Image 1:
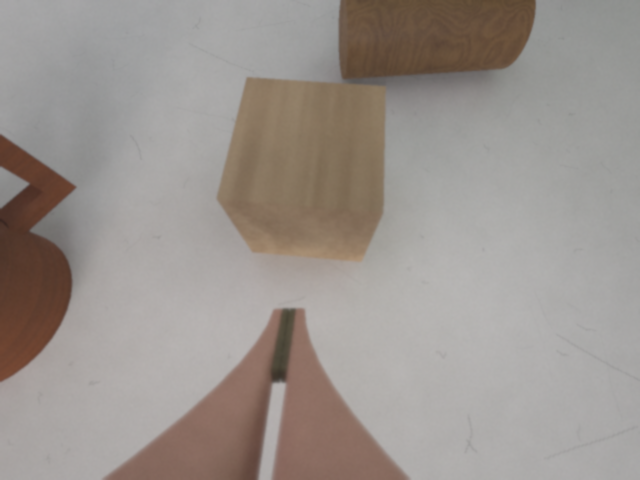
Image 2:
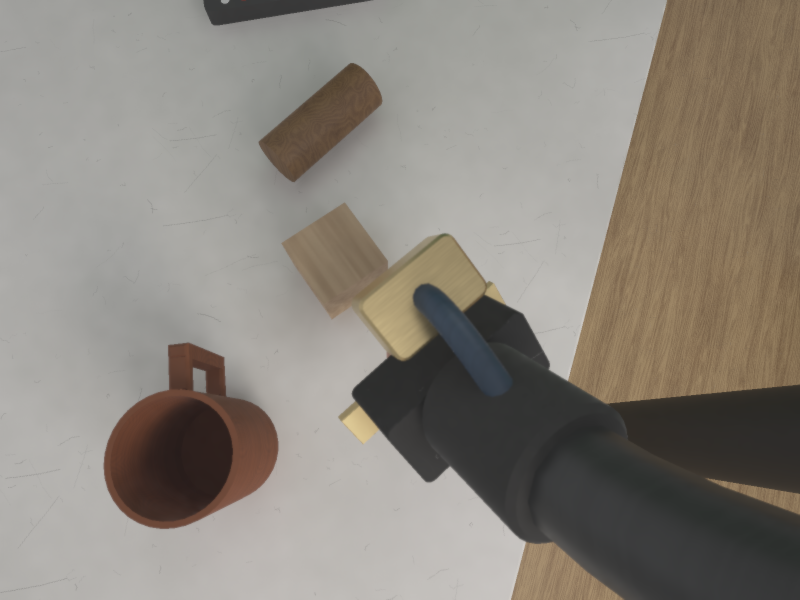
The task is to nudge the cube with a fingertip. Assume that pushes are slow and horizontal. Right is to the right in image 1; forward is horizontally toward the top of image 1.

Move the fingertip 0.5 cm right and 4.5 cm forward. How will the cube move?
It slides along with almost no turn.

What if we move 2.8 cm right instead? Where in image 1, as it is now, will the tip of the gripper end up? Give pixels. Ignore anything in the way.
[374, 313]

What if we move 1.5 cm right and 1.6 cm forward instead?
[334, 265]

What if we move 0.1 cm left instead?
[285, 313]

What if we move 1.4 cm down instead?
[293, 317]

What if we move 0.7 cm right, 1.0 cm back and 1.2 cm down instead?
[310, 346]

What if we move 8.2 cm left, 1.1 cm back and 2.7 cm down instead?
[91, 349]

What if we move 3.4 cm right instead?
[392, 313]
